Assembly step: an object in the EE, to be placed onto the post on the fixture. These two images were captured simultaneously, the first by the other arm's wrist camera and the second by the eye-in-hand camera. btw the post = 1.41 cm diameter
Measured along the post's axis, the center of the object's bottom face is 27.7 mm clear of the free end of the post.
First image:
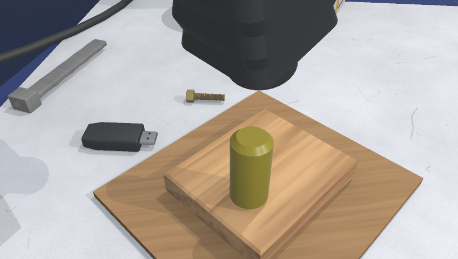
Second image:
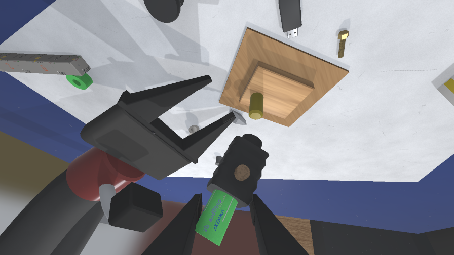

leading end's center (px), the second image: (252, 140)
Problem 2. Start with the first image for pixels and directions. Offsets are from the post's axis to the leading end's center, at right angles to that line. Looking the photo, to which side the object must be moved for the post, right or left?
Left
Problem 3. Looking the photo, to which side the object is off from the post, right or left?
Right
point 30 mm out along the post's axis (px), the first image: (256, 52)
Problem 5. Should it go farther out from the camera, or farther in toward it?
Farther out from the camera, 2 mm.
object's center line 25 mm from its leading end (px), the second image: (240, 164)
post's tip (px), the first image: (252, 136)
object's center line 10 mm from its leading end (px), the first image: (258, 34)
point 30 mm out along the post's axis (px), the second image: (253, 141)
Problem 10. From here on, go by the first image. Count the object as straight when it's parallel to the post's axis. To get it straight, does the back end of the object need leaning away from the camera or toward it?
Away from the camera
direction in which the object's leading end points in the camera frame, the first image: [0.14, 0.56, 0.81]
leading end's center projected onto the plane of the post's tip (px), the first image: (256, 140)
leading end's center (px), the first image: (261, 63)
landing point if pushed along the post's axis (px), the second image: (254, 117)
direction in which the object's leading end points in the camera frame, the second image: [0.44, -0.70, 0.56]
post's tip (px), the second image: (255, 116)
